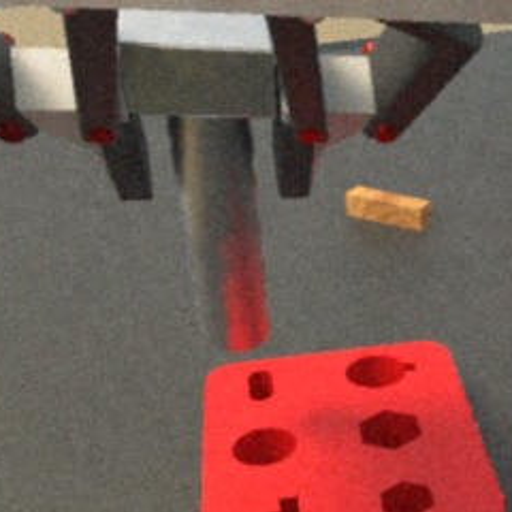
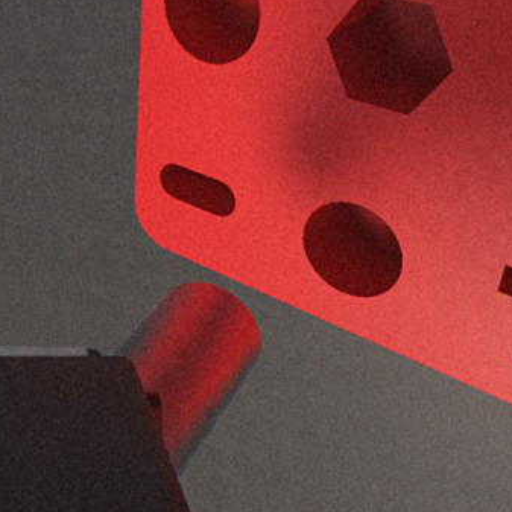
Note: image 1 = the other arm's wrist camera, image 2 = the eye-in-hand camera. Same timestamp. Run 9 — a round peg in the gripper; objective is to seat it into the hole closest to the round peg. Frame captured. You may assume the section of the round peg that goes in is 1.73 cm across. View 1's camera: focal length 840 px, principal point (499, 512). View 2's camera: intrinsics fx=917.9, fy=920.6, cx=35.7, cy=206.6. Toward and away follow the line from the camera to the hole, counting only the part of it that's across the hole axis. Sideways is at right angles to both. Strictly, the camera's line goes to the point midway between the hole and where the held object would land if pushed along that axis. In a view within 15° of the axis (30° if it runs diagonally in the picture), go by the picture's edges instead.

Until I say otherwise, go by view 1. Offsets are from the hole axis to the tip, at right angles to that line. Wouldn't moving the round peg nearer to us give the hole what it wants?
Yes
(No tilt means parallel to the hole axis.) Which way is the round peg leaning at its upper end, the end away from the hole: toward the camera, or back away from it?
Toward the camera
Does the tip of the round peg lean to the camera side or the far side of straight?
It leans to the far side, by 12°.
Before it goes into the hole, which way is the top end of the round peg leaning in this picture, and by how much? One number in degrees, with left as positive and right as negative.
-4°
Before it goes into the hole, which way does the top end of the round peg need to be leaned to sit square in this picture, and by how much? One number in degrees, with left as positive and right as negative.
4°
